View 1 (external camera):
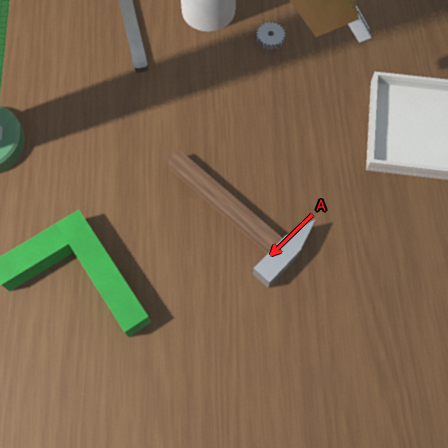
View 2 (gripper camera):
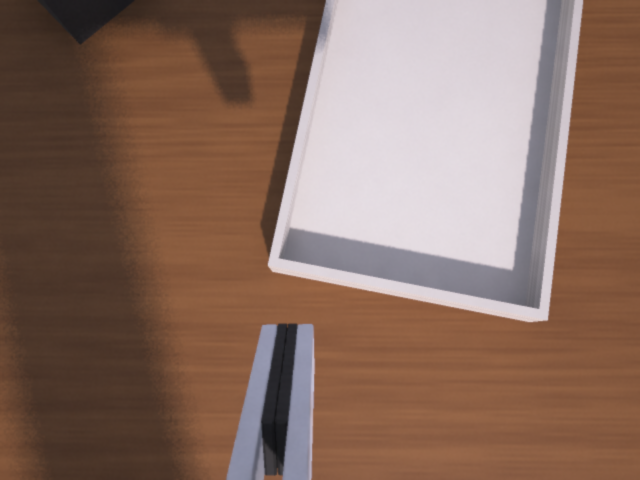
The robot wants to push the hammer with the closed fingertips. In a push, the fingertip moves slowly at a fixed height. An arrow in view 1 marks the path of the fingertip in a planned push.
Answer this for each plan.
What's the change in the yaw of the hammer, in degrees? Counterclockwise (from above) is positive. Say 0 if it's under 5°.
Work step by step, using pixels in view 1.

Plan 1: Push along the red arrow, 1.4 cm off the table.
Center of mass: (276, 249)
Path: (311, 215) to (271, 254)
Looking along the push, its line passes 0.1 cm left of the center of mass.
That leaves almost no lever to turn it.
Answer: 0
